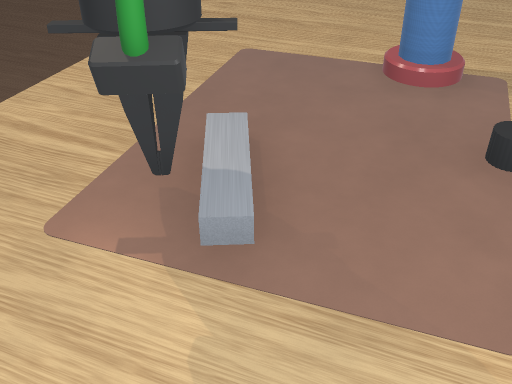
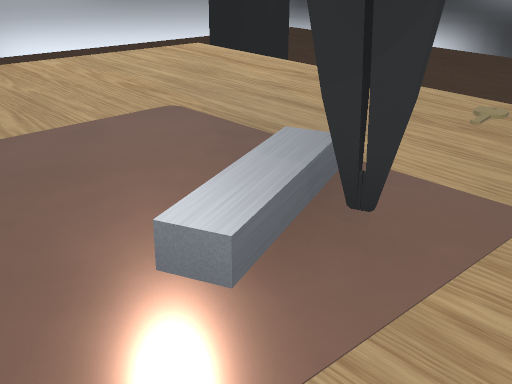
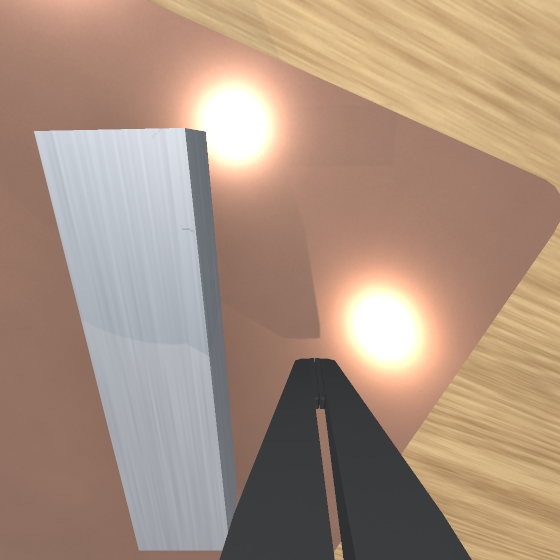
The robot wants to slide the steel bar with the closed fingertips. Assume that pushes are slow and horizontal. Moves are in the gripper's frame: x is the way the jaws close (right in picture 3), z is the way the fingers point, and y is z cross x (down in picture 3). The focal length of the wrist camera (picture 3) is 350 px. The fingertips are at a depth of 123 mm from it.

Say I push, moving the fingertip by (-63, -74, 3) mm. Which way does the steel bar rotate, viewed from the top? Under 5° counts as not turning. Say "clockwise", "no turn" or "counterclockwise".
counterclockwise

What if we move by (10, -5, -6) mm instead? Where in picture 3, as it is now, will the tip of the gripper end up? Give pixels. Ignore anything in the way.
(347, 362)

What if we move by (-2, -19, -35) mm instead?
(320, 387)
